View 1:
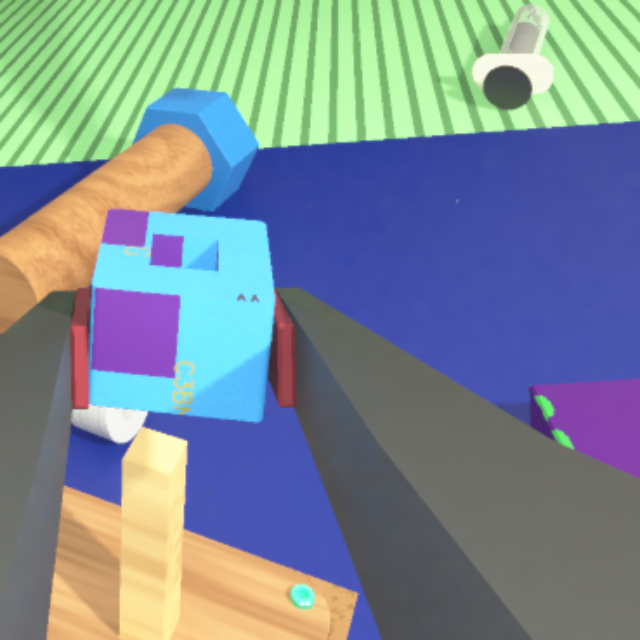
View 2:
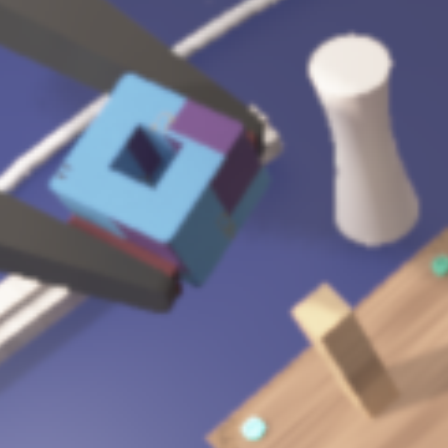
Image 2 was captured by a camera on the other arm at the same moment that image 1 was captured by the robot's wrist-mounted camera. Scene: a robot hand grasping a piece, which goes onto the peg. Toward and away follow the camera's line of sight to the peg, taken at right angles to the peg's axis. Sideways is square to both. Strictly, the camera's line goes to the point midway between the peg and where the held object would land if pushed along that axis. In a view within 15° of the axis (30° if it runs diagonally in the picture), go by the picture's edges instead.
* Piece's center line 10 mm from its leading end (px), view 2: (160, 176)
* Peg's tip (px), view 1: (155, 450)
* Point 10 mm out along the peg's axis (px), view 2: (305, 283)
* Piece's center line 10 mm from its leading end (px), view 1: (181, 295)

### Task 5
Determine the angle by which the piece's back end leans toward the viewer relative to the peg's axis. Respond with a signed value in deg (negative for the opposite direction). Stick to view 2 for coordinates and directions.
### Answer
5

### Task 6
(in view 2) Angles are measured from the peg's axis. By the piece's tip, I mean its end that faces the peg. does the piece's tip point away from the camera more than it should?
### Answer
yes
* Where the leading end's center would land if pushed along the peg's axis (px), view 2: (241, 291)

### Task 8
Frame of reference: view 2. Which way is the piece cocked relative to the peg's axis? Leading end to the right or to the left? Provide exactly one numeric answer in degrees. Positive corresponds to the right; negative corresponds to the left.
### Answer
-1

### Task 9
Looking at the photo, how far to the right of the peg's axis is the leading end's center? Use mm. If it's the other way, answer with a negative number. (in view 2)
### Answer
-9.9
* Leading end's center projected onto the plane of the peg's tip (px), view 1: (169, 532)
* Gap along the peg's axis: 28.5 mm
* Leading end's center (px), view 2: (181, 207)
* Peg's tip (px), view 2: (322, 310)

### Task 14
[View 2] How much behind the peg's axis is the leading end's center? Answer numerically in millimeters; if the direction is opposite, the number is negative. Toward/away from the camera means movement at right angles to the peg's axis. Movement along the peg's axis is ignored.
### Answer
12.3

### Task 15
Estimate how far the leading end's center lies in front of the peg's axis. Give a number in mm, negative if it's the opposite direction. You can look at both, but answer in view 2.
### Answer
-12.3
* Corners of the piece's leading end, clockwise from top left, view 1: (103, 312), (255, 326), (263, 425), (85, 406)

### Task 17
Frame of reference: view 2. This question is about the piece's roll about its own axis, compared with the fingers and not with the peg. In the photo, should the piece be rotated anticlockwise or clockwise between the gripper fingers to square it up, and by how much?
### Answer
It should be rotated 5° anticlockwise between the fingers.

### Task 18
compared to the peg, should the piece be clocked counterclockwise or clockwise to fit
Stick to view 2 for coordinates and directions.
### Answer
clockwise

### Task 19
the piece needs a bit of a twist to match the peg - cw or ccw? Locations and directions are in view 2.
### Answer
cw
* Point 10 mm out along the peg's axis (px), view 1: (156, 397)
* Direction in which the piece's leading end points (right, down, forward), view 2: [0.08, 0.34, 0.94]
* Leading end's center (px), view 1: (176, 363)
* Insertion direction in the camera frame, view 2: [0.14, 0.39, 0.91]

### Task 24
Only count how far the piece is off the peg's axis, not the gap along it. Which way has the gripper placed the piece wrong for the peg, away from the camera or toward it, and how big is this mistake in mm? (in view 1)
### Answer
Toward the camera, 15.6 mm.

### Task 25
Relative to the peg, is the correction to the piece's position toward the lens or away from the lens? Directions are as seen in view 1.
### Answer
Away from the lens
